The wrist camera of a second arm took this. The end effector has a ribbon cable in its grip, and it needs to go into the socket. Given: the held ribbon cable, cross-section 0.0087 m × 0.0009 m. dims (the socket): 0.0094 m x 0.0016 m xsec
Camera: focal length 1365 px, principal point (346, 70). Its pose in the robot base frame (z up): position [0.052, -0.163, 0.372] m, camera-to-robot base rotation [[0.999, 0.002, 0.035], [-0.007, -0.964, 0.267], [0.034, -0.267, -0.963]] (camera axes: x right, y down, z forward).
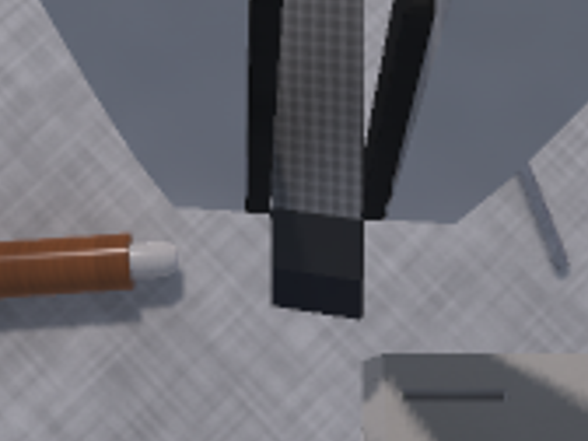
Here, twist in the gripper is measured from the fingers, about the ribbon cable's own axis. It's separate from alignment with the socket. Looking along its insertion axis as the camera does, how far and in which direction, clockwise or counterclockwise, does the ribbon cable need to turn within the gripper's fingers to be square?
It needs to turn 19° counterclockwise in the fingers.

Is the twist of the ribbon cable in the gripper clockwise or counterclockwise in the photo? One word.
clockwise

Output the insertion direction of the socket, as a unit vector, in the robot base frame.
[0.01, -0.83, -0.56]

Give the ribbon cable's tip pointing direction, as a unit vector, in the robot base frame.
[0.01, -0.83, -0.56]

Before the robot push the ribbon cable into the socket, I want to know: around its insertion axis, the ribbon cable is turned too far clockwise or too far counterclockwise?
Too far clockwise

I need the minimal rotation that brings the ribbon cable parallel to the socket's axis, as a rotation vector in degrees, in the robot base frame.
[0, 0, 0]

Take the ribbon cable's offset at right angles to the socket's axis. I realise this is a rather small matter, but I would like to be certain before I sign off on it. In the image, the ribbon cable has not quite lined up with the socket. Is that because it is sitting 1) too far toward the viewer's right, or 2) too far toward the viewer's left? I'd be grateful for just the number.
2

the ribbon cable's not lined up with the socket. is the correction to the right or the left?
to the right
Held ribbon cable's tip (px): (317, 310)
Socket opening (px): (455, 394)
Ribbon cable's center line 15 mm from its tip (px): (316, 160)
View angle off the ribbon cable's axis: 61°
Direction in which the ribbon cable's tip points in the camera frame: [0.00, 0.95, 0.32]
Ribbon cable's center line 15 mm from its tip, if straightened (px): (316, 160)
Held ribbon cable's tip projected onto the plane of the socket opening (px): (318, 391)
